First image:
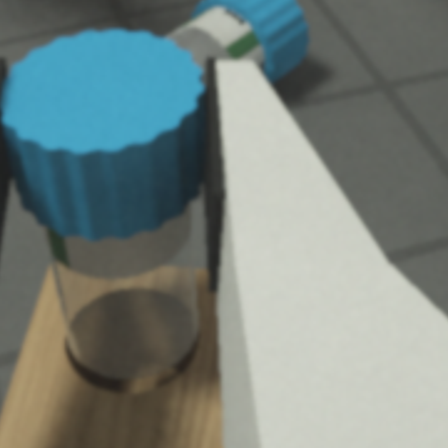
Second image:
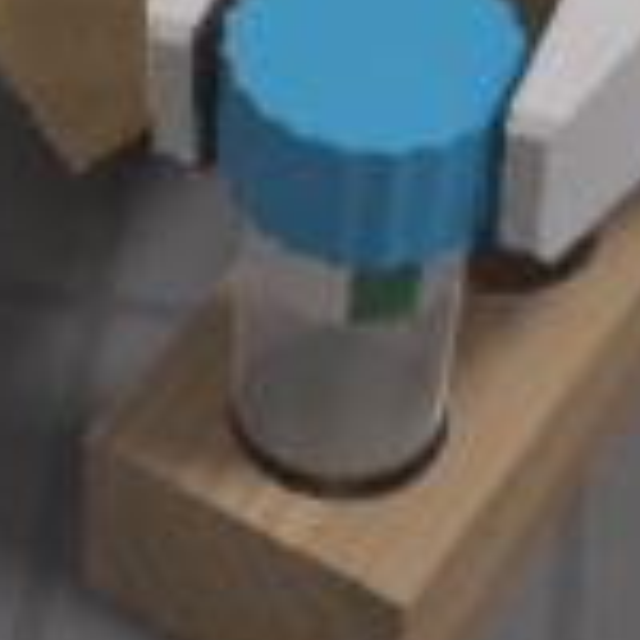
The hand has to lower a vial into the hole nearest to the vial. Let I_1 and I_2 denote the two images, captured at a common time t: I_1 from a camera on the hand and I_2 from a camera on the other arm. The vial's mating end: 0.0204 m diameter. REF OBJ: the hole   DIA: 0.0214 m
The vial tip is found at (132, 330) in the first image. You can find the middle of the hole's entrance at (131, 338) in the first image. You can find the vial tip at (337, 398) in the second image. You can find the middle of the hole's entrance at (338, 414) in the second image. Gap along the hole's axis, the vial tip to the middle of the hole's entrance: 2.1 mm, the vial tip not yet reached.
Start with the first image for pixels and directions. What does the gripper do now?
It's lined up and straight, so slide it straight in.
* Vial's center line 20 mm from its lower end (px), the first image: (119, 239)
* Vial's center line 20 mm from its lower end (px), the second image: (352, 258)
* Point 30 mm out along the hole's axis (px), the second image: (362, 199)
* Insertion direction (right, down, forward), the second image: [-0.06, 0.64, 0.76]
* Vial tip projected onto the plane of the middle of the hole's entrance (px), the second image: (336, 412)
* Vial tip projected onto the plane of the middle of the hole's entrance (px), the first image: (133, 338)
